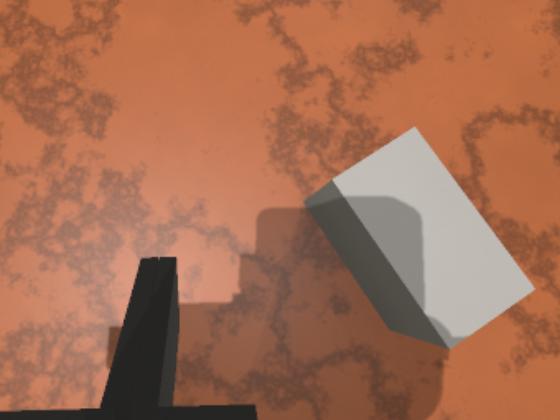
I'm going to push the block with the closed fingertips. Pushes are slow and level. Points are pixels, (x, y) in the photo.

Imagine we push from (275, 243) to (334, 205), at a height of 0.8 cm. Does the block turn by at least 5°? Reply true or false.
true
